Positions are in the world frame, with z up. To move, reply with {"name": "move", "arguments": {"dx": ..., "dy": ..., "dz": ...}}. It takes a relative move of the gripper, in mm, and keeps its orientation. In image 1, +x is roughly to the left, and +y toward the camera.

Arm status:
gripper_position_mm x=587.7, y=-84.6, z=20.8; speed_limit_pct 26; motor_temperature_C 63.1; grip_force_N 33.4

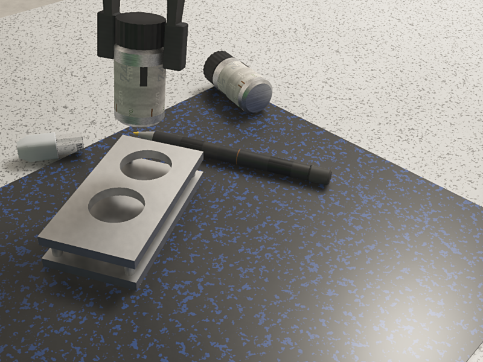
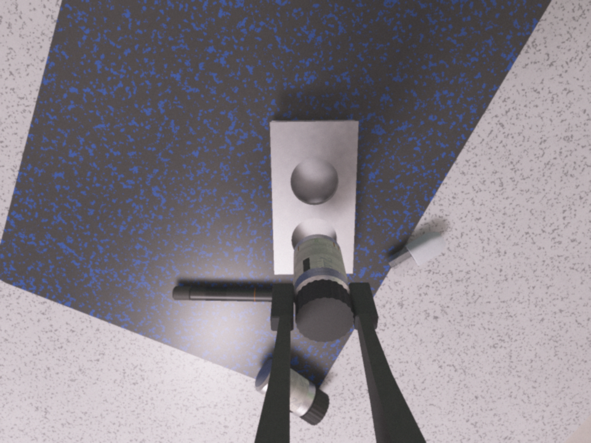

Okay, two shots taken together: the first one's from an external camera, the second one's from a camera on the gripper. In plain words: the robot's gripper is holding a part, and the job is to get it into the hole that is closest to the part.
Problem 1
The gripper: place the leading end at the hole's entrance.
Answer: {"name": "move", "arguments": {"dx": -1.7, "dy": -4.3, "dz": -31.6}}

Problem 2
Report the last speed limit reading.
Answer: 26%

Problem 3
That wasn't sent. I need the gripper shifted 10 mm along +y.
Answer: {"name": "move", "arguments": {"dx": 0.0, "dy": 10.0, "dz": 0.0}}
